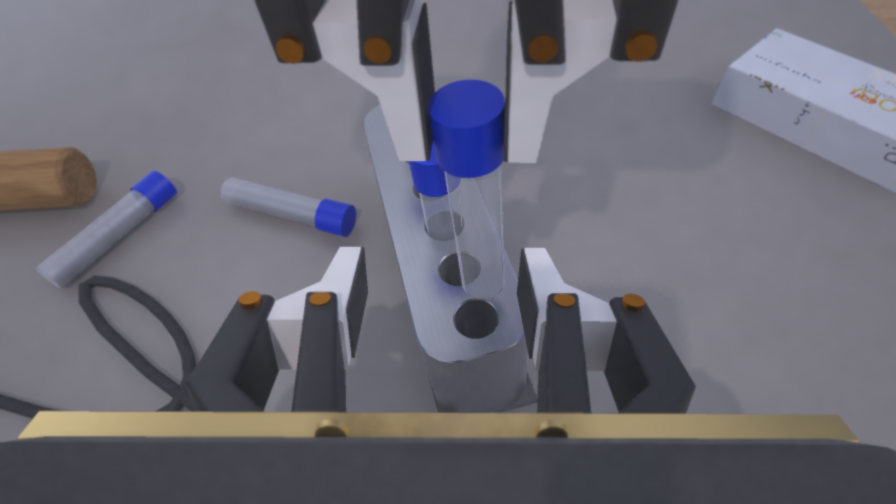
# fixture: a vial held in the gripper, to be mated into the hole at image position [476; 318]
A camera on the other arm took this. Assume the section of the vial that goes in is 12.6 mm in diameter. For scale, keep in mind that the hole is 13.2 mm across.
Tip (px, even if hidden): (483, 282)
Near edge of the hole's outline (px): (477, 337)
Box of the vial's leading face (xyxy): [464, 267, 502, 299]
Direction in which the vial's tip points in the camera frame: [0.11, 0.60, 0.79]
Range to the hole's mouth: 15.9 cm

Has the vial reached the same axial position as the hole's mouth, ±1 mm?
No
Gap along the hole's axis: 9.1 mm
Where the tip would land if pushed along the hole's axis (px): (484, 298)
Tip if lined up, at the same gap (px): (474, 302)
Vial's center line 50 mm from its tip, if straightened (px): (474, 159)

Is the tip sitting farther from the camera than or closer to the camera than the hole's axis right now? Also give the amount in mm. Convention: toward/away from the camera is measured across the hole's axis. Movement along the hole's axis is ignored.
Farther, 6.5 mm

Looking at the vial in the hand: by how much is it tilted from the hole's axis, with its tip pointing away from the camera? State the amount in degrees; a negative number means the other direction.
-1
